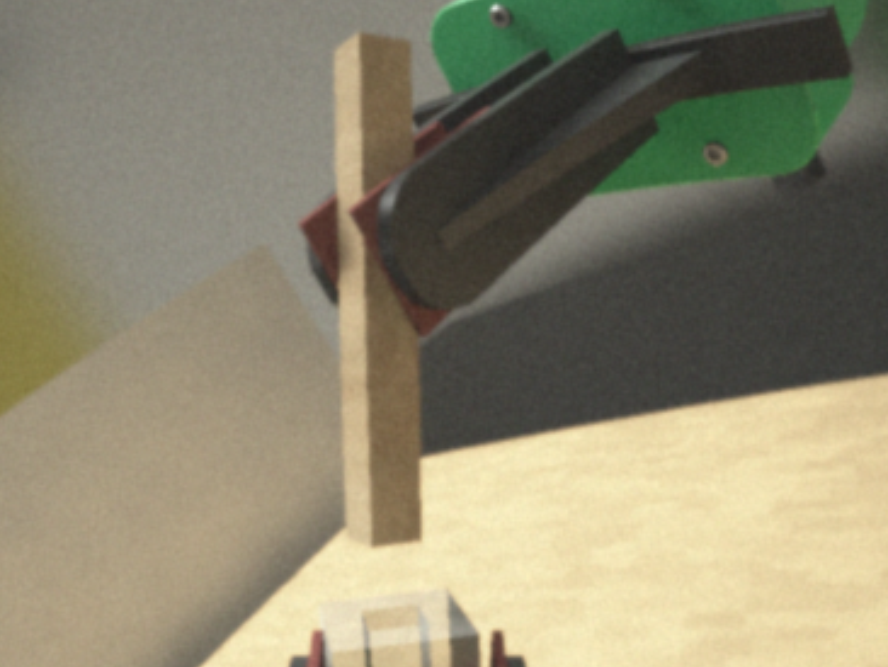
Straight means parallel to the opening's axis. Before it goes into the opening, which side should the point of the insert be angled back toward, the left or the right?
It should be angled back toward the right.
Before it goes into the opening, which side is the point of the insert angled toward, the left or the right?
It's angled toward the left.
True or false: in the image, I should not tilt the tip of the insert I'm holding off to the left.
True
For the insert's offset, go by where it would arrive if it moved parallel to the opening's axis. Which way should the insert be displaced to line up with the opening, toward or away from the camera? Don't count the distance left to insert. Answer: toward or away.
toward
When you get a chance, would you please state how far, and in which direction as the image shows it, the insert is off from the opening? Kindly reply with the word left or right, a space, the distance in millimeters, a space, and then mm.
left 0.7 mm
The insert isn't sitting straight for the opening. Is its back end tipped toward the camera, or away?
Away
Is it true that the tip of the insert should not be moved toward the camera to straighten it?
Yes
